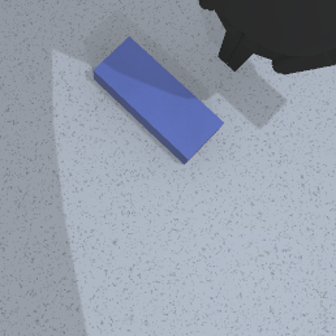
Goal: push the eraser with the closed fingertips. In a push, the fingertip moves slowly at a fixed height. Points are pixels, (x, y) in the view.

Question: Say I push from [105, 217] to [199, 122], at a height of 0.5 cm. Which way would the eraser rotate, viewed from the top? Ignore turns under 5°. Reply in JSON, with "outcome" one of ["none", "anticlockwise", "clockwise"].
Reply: {"outcome": "anticlockwise"}
